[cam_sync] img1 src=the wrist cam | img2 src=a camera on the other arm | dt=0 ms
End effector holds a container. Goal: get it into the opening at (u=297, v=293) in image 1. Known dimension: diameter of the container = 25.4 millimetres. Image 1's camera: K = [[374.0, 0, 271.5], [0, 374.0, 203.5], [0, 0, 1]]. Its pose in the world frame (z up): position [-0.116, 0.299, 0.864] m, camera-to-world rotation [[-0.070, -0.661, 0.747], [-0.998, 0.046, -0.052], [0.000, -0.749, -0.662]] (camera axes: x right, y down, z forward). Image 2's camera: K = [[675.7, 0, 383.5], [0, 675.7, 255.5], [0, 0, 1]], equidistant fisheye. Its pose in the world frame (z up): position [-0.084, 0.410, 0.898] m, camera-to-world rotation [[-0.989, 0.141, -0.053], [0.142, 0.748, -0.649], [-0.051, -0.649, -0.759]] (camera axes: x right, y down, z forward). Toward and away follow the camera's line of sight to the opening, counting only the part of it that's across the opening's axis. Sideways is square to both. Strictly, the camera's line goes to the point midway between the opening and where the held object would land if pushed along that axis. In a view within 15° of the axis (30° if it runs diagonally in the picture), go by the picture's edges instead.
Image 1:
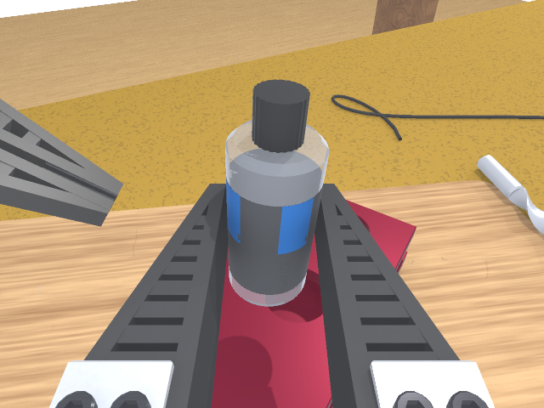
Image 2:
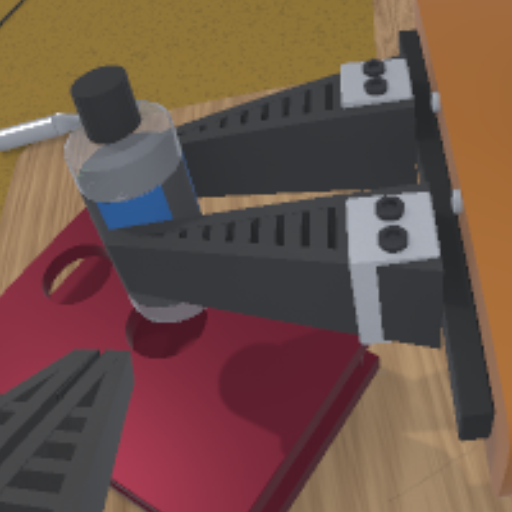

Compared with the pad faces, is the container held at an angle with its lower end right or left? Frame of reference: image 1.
left
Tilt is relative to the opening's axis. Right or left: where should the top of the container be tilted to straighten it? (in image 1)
left
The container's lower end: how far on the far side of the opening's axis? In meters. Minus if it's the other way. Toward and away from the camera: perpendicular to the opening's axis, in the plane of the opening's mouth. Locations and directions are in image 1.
-0.0156
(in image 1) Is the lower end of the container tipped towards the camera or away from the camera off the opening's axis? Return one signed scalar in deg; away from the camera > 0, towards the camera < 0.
-1
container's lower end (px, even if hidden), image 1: (267, 277)
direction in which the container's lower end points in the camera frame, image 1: [-0.06, 0.75, 0.66]
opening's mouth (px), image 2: (165, 322)
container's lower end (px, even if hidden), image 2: (178, 290)
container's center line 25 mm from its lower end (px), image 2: (150, 223)
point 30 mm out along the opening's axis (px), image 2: (134, 261)
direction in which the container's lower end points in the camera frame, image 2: [0.06, 0.69, 0.72]
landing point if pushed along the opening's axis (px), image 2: (206, 351)
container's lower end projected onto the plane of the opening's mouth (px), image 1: (267, 325)
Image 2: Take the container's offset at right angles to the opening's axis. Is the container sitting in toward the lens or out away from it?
in
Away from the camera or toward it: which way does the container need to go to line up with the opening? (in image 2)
away
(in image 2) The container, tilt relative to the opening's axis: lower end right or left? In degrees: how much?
1° left
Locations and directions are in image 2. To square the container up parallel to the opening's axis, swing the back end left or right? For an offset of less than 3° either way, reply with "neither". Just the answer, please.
neither
